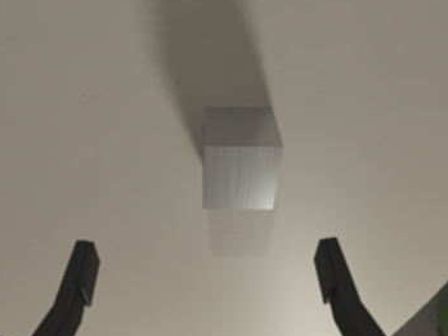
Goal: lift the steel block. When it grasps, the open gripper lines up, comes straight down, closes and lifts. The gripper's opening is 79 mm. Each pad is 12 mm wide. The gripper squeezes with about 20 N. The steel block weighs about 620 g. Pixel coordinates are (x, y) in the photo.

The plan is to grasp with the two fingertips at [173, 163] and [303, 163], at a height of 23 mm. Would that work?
Yes.
